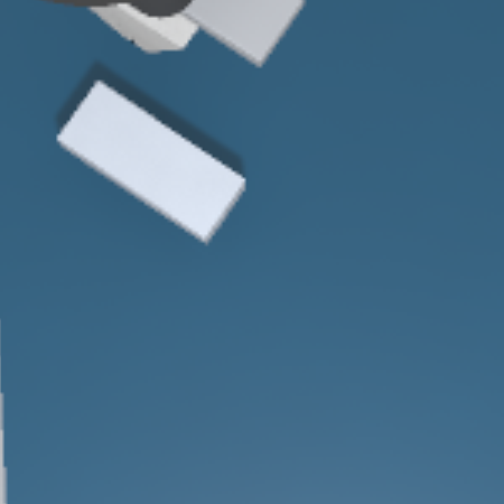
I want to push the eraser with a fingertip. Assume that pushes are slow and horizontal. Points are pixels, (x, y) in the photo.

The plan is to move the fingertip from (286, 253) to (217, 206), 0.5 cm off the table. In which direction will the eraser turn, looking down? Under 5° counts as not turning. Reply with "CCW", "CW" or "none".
none
